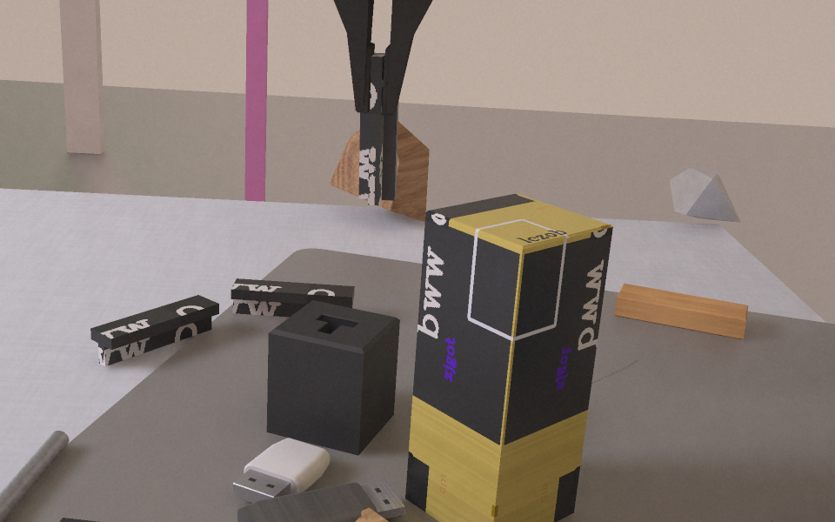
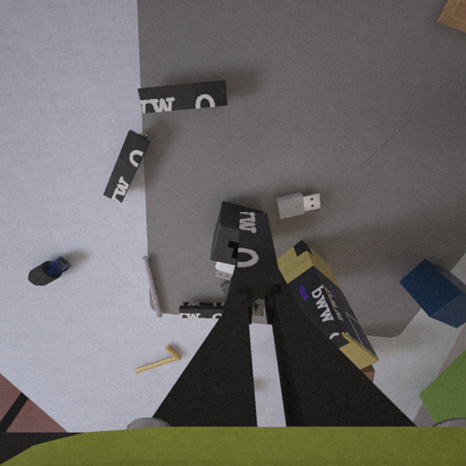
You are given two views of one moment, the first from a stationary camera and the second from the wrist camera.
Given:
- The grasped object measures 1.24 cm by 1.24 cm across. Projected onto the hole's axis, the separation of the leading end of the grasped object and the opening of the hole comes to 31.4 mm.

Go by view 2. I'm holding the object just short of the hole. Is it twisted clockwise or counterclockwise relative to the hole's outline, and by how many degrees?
Counterclockwise, 15 degrees.

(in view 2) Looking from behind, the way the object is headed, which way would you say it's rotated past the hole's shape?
Counterclockwise.

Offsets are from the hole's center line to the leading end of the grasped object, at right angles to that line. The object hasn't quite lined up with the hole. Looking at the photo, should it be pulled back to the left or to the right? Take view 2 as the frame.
It should be pulled back to the left.

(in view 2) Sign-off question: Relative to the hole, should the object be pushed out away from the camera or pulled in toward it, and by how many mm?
Out away from the camera, 36.6 mm

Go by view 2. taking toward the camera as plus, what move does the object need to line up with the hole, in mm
-36.6 mm

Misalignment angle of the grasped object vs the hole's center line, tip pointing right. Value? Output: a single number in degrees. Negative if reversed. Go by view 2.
2

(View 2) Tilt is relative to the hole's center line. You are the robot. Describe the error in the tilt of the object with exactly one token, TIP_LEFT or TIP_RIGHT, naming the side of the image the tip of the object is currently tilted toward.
TIP_RIGHT

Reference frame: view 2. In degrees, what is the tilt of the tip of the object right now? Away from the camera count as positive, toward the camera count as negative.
+2°

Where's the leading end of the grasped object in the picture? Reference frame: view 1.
(375, 201)

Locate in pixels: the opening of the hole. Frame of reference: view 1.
(332, 324)

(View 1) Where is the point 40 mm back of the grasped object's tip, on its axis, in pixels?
(378, 83)

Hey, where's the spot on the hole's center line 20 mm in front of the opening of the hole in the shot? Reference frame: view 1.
(334, 266)

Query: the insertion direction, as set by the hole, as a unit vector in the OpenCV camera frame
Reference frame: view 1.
[-0.07, 0.94, 0.33]

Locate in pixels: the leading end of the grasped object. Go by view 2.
(253, 224)

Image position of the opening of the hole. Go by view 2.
(236, 251)

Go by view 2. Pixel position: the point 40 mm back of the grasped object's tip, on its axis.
(256, 279)

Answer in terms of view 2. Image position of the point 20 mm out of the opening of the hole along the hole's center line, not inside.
(236, 270)

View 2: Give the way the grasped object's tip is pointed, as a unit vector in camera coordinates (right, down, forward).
[0.05, -0.47, 0.88]

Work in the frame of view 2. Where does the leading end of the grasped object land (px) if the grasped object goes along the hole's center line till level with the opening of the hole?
(249, 199)

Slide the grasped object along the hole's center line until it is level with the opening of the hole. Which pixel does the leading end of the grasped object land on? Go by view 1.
(371, 286)

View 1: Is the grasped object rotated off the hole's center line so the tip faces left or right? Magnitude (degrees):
right, 2°

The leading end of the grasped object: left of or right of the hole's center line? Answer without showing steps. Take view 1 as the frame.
right
